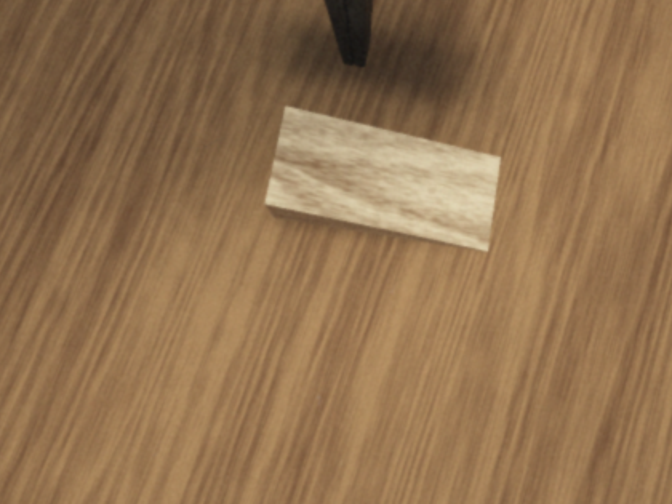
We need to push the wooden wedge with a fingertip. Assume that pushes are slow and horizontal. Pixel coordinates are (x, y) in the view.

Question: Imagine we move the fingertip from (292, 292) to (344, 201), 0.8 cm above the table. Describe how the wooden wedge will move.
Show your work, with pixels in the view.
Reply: In the view, it goes mostly up.
The center of mass is at (359, 178).
The push's line passes through the center of mass.
Pushing up, through the center of mass, slides it with almost no turn.
Answer: It slides along with almost no turn.
